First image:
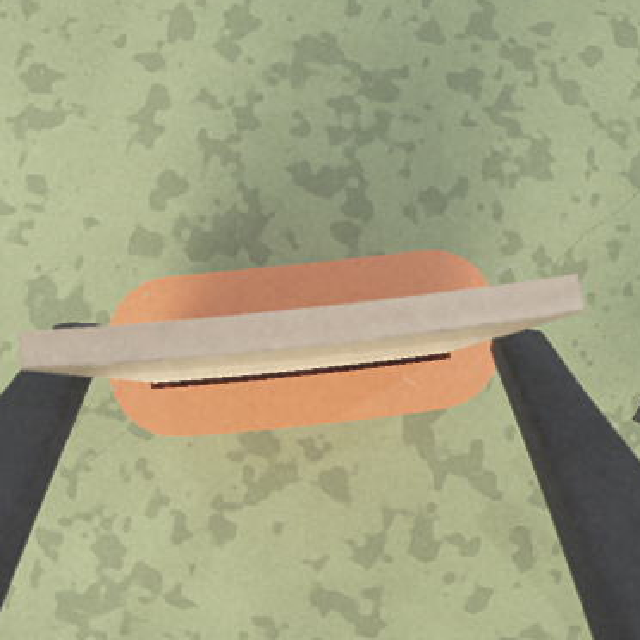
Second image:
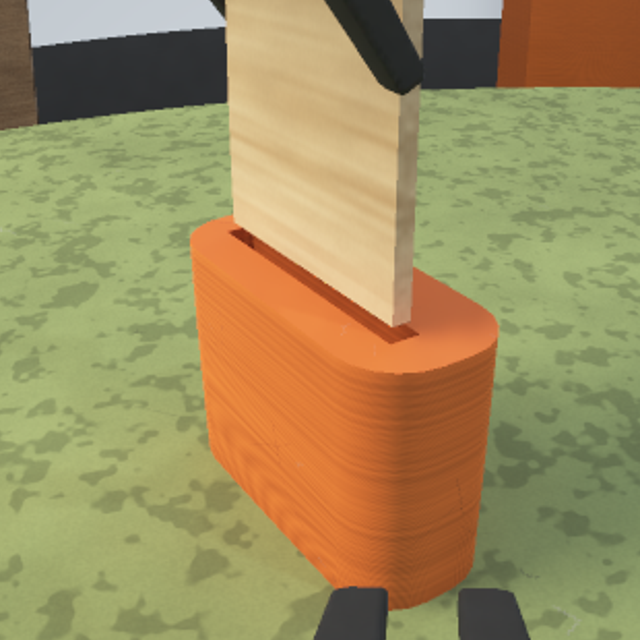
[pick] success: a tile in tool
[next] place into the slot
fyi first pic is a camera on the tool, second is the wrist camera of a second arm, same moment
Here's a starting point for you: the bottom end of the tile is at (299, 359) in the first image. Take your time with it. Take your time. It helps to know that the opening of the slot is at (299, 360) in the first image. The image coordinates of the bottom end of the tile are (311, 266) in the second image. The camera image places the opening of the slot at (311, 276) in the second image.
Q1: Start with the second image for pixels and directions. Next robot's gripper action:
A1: It's lined up and straight, so slide it straight in.

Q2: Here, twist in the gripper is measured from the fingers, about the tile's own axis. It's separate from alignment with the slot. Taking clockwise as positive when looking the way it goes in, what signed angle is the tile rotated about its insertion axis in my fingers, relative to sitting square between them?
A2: -7°

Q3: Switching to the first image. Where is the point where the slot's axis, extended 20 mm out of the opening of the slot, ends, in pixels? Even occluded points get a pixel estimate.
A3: (300, 354)

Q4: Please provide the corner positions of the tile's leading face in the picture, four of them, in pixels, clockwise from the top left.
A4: (153, 362), (443, 333), (446, 352), (155, 382)

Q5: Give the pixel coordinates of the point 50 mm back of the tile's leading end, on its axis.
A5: (301, 338)

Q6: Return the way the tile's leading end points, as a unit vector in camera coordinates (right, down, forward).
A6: [0.01, 0.29, 0.96]

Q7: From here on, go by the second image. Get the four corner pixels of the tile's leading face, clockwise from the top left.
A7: (234, 223), (249, 219), (410, 322), (392, 328)

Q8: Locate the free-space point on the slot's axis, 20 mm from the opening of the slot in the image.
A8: (310, 147)

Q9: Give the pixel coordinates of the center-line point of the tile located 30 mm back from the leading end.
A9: (309, 67)

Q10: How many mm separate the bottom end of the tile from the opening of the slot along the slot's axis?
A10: 1.6 mm

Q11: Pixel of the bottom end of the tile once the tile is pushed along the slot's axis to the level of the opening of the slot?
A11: (311, 276)

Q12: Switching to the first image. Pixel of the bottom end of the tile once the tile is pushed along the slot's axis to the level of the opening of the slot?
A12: (299, 360)
